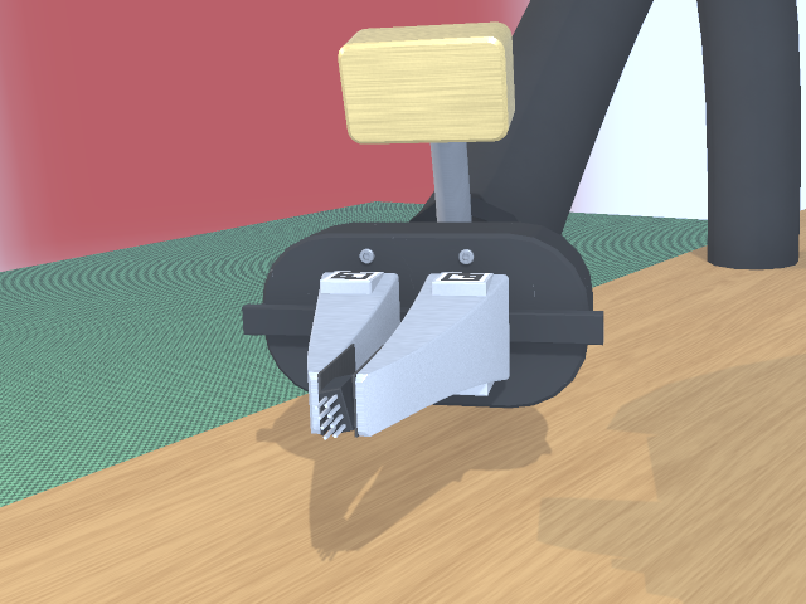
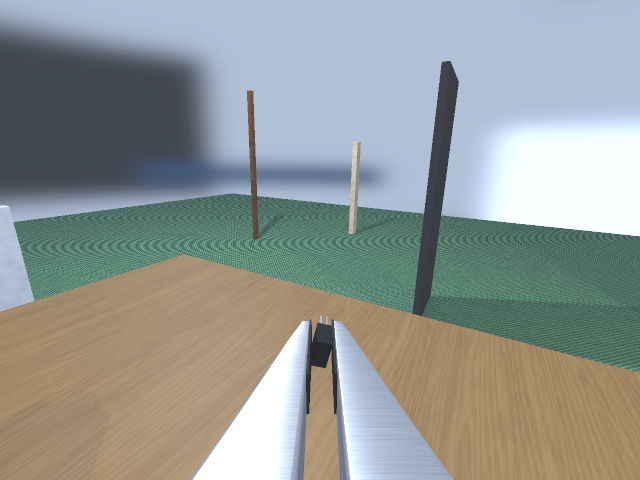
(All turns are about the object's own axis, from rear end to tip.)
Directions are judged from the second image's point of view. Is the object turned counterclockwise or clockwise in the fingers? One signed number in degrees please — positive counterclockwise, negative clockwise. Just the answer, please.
-14
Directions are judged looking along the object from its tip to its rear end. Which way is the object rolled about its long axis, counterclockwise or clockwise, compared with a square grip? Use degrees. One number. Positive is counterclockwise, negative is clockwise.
14
